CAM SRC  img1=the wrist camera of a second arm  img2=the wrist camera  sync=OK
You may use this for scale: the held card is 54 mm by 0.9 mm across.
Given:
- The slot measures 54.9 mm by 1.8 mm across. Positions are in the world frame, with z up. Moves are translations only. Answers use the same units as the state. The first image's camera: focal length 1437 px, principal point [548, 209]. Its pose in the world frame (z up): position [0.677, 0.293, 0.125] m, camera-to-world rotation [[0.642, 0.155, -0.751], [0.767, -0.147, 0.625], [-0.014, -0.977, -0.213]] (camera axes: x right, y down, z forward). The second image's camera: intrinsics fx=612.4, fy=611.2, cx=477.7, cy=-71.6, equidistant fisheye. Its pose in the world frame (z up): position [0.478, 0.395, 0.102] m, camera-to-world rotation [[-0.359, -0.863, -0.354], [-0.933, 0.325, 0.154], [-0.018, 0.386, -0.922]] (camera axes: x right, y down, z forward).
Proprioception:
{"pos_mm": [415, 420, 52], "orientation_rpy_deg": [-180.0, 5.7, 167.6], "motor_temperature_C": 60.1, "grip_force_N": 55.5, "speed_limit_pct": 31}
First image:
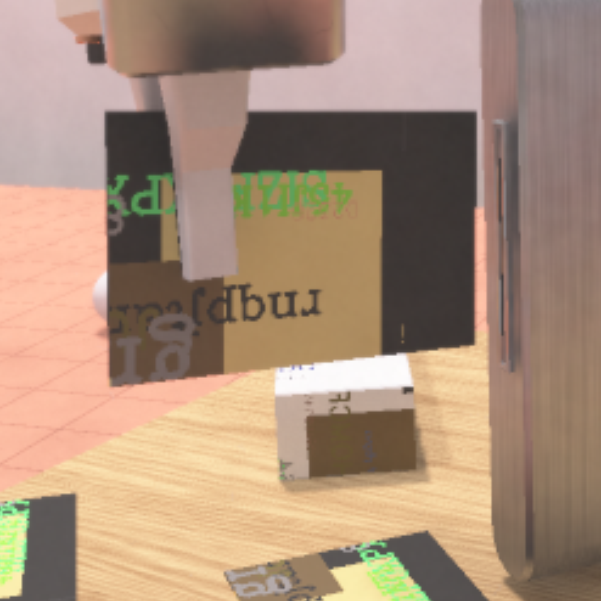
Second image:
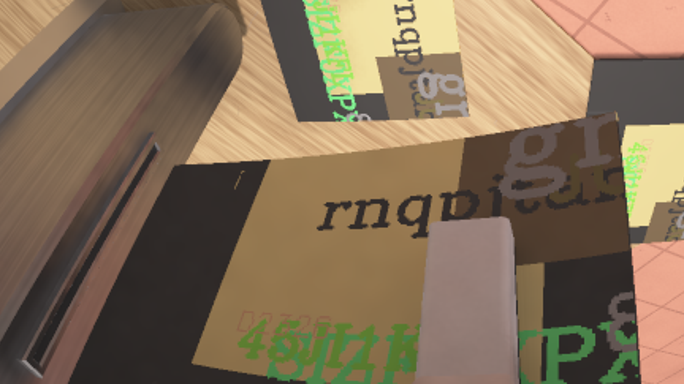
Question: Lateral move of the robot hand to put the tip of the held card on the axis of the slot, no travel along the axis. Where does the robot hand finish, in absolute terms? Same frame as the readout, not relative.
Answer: [418, 419, 48]
